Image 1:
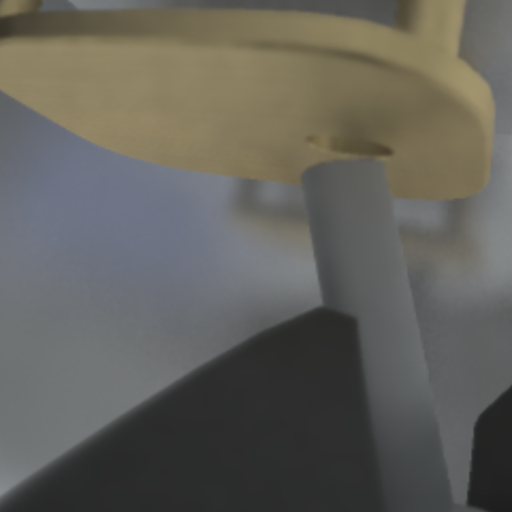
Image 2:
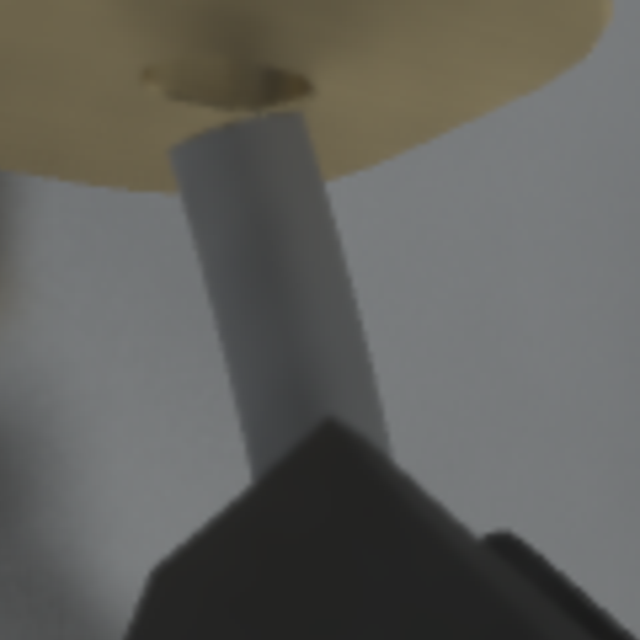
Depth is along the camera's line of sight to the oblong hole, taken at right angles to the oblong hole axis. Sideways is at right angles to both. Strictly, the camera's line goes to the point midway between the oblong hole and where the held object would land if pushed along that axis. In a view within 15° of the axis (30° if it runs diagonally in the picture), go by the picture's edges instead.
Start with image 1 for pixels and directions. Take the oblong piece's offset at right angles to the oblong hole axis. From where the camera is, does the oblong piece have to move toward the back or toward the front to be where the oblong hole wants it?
back
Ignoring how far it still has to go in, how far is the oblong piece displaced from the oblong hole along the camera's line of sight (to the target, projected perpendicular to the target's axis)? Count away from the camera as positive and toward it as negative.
-0.8 mm
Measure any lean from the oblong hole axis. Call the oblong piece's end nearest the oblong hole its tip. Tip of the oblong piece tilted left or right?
Left
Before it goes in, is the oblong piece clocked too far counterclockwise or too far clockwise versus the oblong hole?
clockwise
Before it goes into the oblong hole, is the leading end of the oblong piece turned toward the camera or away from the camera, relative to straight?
away
